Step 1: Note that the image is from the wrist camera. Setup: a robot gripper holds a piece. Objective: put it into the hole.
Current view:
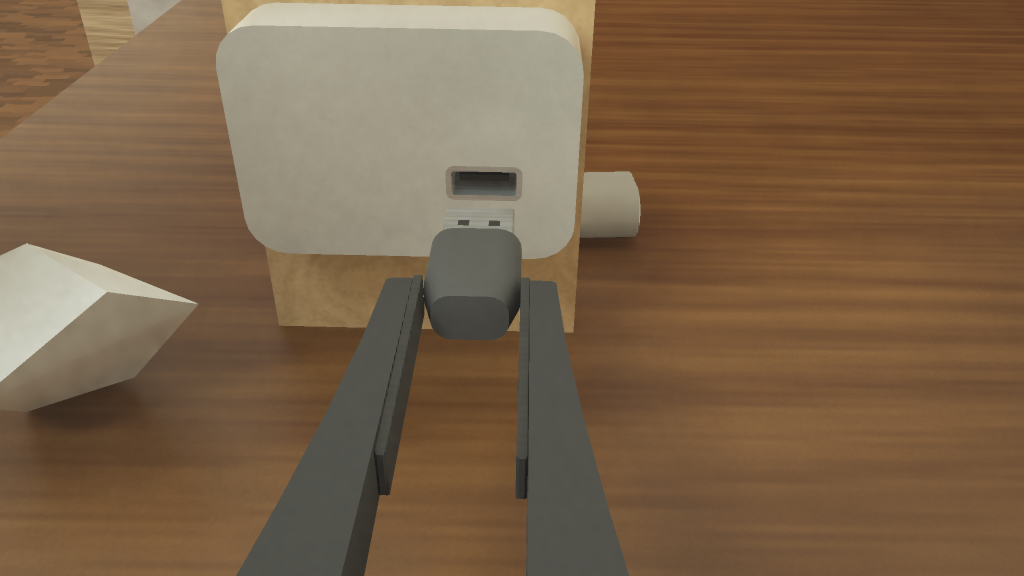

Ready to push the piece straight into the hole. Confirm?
Yes. It's lined up and straight, so guide it straight in.

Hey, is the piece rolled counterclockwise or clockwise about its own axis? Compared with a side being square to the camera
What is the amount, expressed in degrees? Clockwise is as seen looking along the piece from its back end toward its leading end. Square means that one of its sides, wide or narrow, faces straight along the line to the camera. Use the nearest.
Counterclockwise, 6.1 deg
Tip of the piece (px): [480, 218]
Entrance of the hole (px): [484, 183]
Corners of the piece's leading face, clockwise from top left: [446, 206], [514, 208], [514, 230], [447, 228]
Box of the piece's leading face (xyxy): [446, 206, 514, 230]
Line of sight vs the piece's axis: 29.0 deg
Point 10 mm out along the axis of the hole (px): [481, 208]
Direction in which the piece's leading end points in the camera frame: [0.02, -0.55, 0.83]
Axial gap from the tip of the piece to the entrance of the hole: 13.6 mm
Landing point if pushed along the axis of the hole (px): [484, 184]
